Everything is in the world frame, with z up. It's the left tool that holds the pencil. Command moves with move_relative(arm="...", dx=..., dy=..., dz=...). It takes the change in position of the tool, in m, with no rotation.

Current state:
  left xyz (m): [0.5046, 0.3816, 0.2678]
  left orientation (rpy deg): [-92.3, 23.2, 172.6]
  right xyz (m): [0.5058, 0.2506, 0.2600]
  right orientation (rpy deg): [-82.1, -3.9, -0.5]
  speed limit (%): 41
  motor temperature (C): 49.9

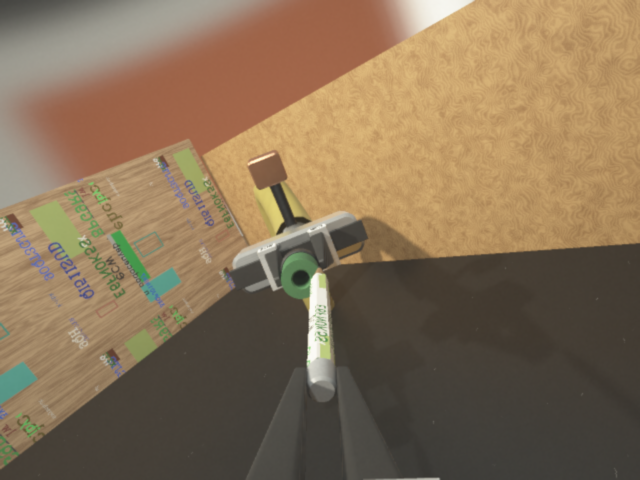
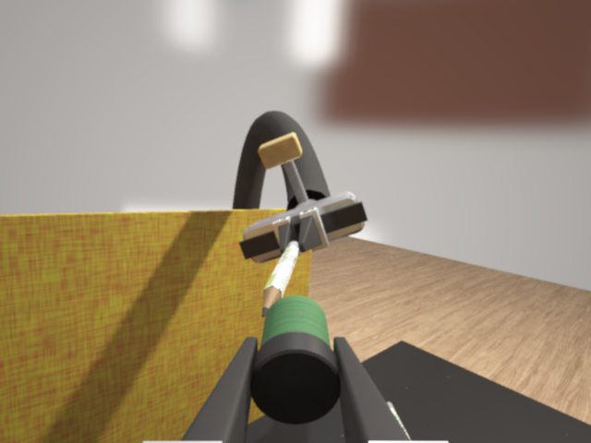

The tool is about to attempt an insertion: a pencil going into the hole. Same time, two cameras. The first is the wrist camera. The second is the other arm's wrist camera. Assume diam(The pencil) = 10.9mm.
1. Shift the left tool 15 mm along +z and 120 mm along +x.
move_relative(arm="left", dx=0.1200, dy=0.0000, dz=0.0150)
